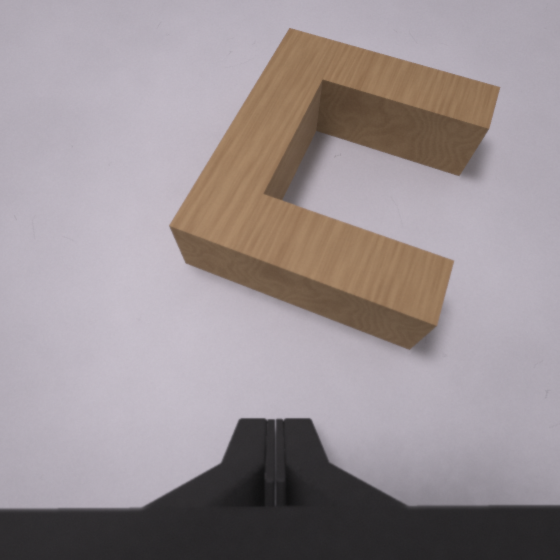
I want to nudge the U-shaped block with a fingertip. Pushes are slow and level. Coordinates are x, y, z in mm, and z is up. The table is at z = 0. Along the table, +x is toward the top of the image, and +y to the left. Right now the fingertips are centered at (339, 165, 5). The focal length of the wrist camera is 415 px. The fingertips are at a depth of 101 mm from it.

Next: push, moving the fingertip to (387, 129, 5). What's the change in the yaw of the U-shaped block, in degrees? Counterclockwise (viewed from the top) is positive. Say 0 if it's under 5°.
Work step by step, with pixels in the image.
The push goes from (275, 439) to (399, 261).
In the image, it goes mostly up.
The center of mass is at (324, 168). Projected to the push's height, it's at (322, 180).
The push's line passes right of the center of mass.
Pushing up, right of the center of mass, turns it counterclockwise.
Answer: 22
